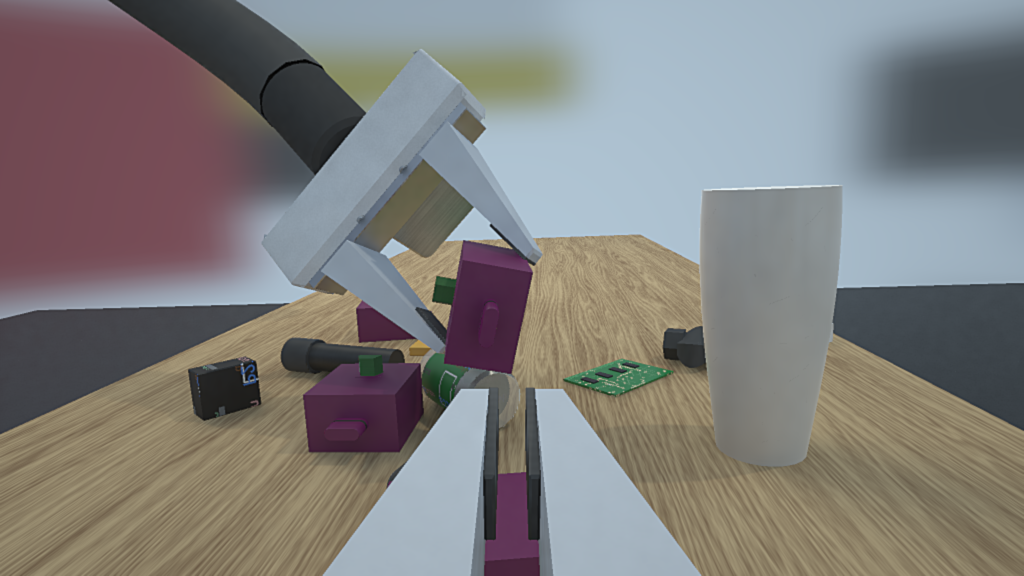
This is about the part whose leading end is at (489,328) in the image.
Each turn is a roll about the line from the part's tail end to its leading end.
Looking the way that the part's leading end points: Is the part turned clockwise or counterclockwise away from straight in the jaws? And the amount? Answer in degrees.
clockwise, 31°

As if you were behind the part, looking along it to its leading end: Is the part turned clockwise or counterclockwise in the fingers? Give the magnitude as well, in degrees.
clockwise, 31°
